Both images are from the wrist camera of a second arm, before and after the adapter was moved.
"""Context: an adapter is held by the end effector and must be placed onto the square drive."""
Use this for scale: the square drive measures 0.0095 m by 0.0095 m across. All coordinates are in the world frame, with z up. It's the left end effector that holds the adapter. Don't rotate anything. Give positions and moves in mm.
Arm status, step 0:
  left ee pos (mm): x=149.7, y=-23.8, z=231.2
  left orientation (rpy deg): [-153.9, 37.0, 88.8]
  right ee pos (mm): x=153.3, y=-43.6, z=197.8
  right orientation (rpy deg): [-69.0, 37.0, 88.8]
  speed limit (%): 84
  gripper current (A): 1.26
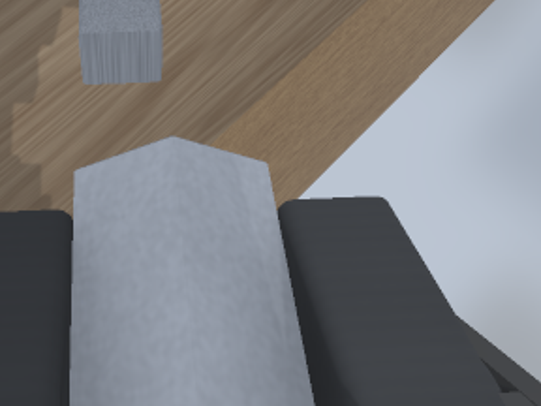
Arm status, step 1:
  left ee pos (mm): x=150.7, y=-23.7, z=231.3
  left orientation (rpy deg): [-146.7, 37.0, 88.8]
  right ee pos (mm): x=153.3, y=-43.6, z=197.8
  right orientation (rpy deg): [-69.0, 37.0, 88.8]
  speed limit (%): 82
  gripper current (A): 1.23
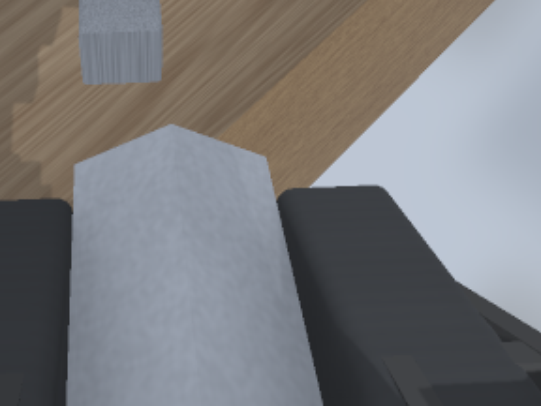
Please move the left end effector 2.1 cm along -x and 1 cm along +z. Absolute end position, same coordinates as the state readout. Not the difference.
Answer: x=129.7, y=-23.7, z=241.3
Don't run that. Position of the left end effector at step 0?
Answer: x=149.7, y=-23.8, z=231.2
